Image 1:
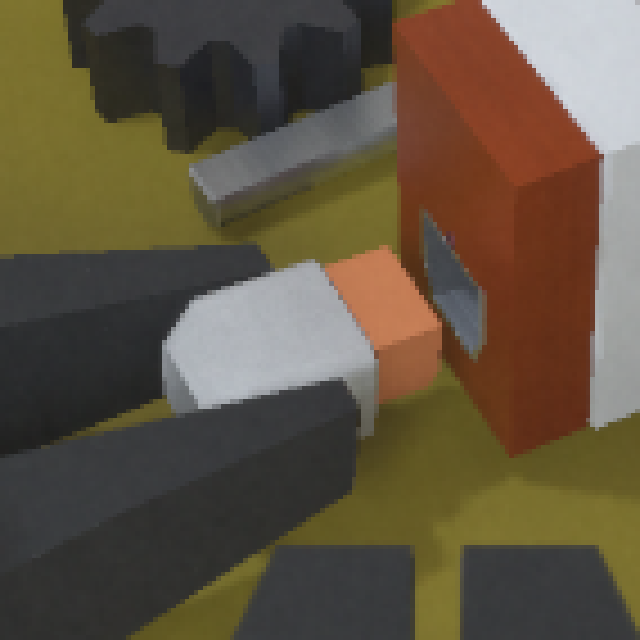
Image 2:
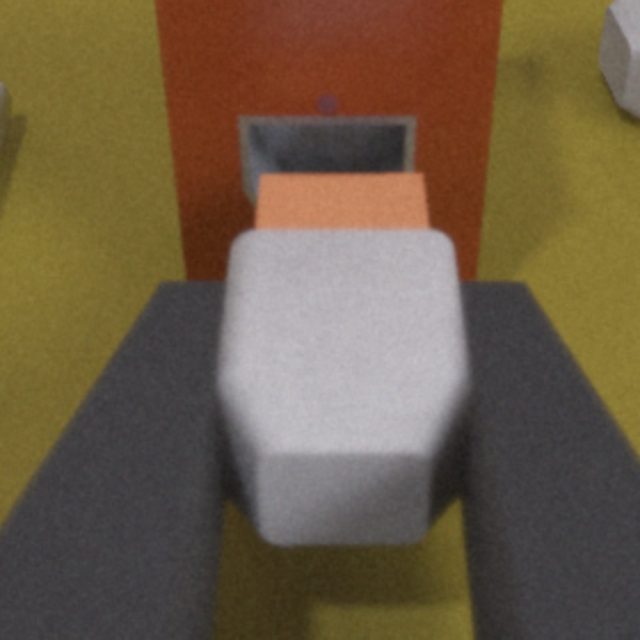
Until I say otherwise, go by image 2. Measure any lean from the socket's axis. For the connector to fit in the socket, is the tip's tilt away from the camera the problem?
Yes
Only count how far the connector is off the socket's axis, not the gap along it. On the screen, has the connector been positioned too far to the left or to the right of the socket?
It has been positioned too far to the right.
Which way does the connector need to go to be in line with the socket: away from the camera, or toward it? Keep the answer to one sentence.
It needs to go toward the camera.
